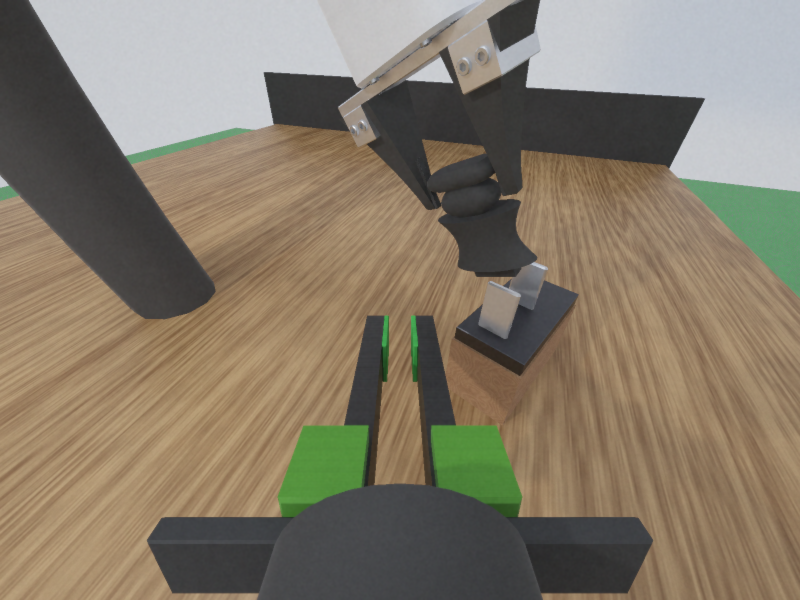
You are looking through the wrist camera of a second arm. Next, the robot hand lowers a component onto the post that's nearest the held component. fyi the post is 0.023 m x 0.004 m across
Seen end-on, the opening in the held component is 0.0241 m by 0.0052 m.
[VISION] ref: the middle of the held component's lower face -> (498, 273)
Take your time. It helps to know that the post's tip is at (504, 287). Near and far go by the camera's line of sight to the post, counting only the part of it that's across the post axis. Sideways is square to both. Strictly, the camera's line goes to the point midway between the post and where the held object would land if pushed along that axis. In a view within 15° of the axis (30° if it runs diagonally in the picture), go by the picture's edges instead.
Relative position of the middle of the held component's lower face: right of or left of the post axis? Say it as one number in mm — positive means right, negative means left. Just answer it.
-5.9
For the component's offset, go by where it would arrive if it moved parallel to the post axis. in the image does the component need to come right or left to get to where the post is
right
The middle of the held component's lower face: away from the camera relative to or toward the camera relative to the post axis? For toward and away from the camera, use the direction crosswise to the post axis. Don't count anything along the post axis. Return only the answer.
Toward
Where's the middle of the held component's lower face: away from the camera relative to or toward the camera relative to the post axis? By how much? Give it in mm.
Toward, 3.5 mm
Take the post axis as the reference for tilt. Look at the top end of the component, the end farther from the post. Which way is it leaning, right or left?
Left
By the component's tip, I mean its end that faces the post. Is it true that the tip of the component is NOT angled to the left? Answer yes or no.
yes
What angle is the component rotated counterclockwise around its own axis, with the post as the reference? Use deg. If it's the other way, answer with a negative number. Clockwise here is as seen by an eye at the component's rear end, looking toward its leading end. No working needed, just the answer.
2
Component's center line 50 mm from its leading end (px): (470, 198)
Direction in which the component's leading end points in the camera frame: [0.44, 0.78, 0.45]
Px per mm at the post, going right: 1.6
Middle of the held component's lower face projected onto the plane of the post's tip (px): (494, 288)
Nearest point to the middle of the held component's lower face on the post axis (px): (508, 272)
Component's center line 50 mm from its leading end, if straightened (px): (518, 193)
